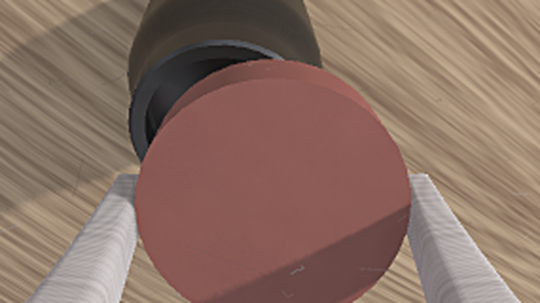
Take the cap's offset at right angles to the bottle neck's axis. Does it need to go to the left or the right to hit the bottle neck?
left
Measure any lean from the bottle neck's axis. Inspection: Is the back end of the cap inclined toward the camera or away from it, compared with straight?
The back end is inclined 12° toward the camera.
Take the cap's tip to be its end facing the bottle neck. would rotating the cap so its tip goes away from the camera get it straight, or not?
no
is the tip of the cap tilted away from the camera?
yes
